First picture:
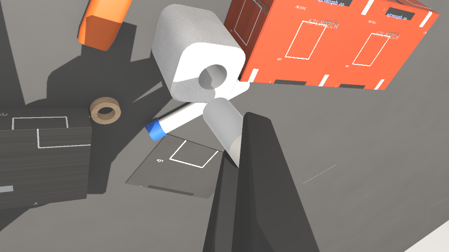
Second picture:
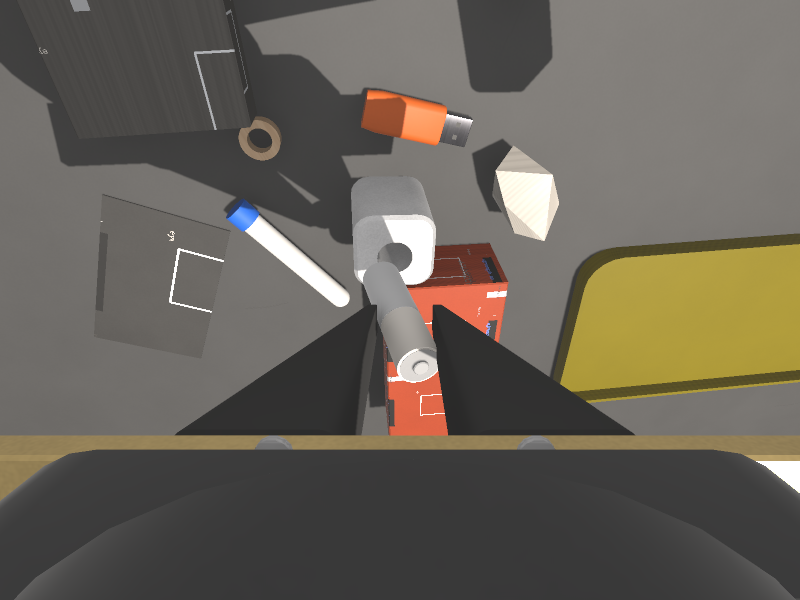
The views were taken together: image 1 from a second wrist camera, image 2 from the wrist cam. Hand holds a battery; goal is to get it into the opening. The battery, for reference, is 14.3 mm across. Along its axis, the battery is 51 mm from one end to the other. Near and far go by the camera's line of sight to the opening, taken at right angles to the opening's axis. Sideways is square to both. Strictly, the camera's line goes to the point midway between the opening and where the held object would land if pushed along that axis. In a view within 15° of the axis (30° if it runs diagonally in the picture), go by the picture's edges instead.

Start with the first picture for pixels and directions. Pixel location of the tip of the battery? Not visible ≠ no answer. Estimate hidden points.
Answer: (216, 110)

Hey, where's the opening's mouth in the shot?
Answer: (212, 77)

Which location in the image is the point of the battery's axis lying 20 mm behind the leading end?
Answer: (235, 134)

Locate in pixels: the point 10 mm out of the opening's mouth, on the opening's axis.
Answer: (220, 89)

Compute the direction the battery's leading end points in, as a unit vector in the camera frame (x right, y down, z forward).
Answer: [-0.41, -0.53, 0.74]

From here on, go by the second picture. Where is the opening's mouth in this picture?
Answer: (395, 257)

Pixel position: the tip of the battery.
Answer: (380, 277)

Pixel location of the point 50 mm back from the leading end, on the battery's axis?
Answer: (420, 366)

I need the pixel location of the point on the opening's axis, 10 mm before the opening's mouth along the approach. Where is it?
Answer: (397, 271)

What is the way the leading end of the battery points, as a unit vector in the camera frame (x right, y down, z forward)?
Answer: [-0.28, -0.58, 0.77]

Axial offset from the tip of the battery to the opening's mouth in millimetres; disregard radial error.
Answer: 17 mm

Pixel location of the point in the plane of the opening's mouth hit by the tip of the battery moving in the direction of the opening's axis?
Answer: (378, 254)

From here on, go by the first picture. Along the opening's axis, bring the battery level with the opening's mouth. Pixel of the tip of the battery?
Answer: (204, 88)

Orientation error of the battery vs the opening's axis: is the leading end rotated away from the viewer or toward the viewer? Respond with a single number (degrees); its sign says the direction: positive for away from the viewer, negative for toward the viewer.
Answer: 8

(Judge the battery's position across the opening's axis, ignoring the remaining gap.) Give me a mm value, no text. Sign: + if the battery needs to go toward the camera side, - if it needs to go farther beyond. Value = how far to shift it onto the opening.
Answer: 4

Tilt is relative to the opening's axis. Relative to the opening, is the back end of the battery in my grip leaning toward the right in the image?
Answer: Yes

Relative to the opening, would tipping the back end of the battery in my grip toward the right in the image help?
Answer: No
